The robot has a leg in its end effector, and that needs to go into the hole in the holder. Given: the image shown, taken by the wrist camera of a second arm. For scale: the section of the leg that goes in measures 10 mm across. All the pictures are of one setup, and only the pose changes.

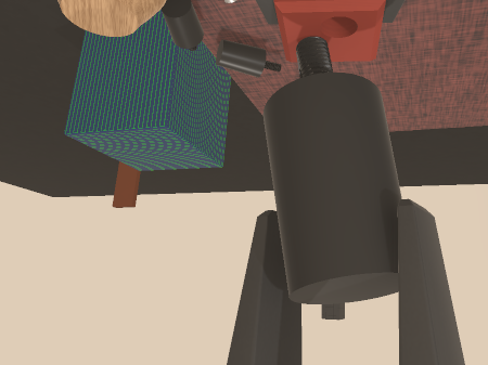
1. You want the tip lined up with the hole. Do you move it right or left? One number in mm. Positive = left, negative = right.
-7.9
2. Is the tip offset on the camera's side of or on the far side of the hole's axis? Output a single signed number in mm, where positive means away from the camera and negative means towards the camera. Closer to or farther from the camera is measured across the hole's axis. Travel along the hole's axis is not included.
8.2
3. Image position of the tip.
(311, 46)
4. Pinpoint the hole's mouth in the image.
(338, 27)
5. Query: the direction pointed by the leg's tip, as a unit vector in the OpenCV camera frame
[-0.11, -0.87, 0.47]

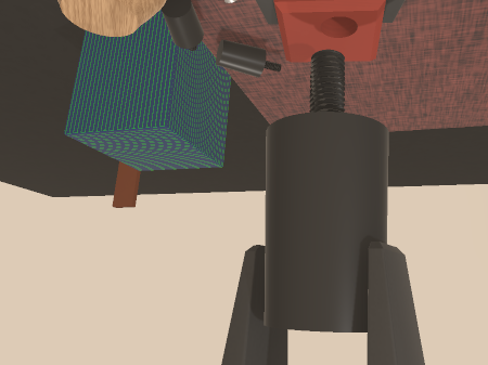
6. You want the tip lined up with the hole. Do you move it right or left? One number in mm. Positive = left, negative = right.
-3.1
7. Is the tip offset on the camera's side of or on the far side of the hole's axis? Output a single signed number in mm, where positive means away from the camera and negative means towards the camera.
3.4
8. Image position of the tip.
(327, 57)
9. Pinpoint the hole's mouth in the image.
(338, 27)
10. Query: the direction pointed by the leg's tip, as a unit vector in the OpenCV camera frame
[0.04, -0.96, 0.29]

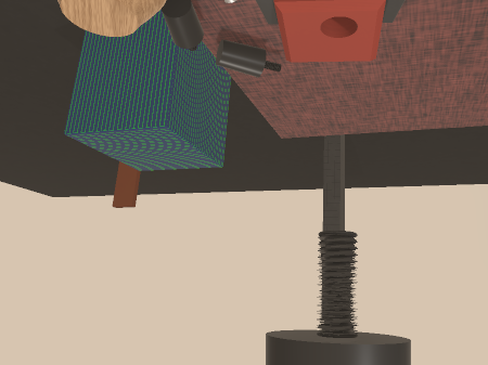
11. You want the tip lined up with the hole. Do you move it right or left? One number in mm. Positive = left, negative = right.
0.0
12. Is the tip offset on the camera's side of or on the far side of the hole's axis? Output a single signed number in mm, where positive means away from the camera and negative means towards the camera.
0.0
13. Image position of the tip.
(337, 233)
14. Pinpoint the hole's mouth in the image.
(338, 27)
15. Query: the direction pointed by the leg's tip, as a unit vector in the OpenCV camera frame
[0.04, -0.96, 0.29]

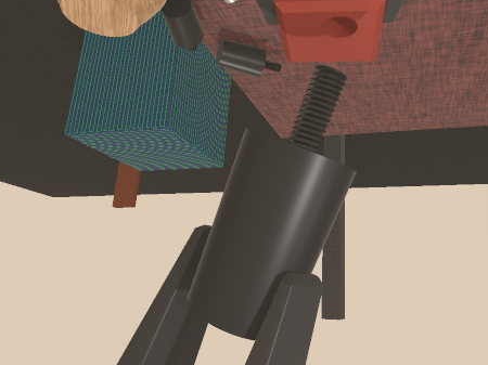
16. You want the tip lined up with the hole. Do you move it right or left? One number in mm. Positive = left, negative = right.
-1.9
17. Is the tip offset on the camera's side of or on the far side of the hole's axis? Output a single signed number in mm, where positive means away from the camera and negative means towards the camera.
1.9
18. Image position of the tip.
(331, 71)
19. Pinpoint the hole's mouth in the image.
(338, 27)
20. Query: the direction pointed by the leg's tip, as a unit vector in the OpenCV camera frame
[0.37, -0.93, 0.01]

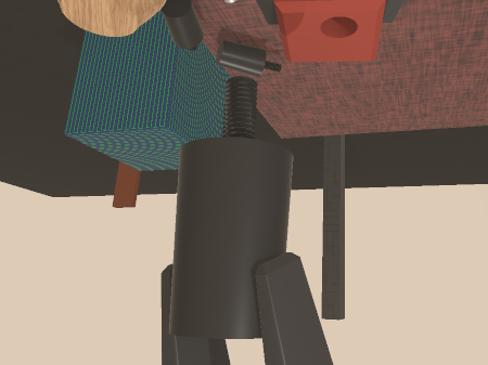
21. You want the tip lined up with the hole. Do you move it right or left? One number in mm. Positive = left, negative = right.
-28.1
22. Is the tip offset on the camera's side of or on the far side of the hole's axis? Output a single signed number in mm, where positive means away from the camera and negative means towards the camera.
15.7
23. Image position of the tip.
(242, 82)
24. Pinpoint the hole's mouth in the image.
(338, 27)
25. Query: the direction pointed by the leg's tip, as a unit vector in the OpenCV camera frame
[0.03, -0.96, 0.28]

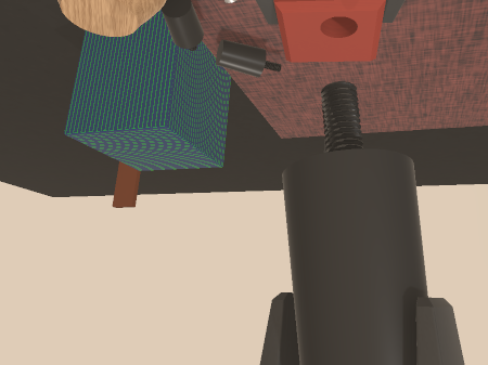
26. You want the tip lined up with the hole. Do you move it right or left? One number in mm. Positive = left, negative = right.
0.0
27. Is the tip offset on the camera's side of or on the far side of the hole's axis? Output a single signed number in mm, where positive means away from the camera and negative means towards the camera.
0.0
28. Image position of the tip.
(338, 89)
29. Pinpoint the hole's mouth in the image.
(338, 27)
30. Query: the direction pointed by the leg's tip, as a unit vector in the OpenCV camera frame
[-0.05, -0.94, 0.34]

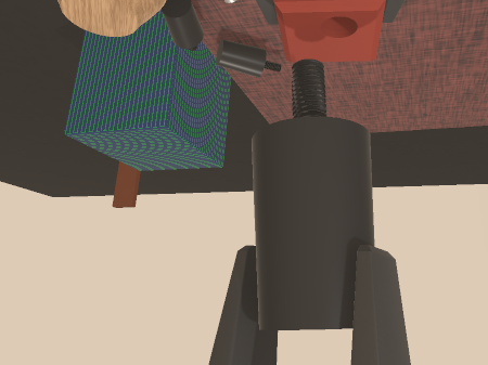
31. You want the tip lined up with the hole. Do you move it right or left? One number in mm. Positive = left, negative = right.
-8.9
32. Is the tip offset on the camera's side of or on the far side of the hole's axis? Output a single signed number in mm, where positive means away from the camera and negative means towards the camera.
8.1
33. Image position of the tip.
(307, 67)
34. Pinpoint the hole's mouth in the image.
(338, 27)
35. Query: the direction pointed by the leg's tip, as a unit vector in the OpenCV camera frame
[-0.02, -0.94, 0.33]

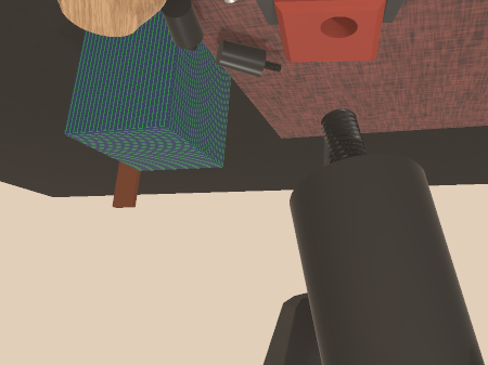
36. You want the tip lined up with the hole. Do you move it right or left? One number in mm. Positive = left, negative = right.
-0.1
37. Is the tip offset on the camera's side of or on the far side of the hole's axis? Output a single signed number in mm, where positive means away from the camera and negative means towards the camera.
2.4
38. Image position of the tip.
(338, 119)
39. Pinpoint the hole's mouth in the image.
(338, 27)
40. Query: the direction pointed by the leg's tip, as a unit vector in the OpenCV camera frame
[-0.14, -0.81, 0.57]
